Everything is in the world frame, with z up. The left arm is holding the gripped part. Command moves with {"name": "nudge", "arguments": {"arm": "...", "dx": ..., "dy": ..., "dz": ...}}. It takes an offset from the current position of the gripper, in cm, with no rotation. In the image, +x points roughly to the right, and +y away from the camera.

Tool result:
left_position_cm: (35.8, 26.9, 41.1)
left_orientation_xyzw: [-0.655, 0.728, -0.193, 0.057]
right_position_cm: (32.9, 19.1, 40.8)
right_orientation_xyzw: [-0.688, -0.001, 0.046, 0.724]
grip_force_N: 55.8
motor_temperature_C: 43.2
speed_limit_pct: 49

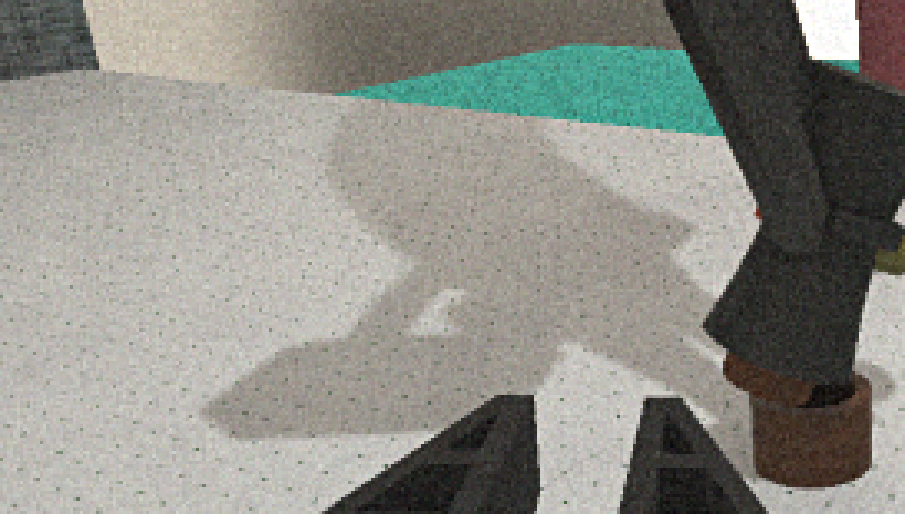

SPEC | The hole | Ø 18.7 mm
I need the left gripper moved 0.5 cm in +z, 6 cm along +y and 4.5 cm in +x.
{"name": "nudge", "arguments": {"arm": "left", "dx": 4.5, "dy": 6.0, "dz": 0.5}}

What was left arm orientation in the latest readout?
[-0.655, 0.728, -0.193, 0.057]
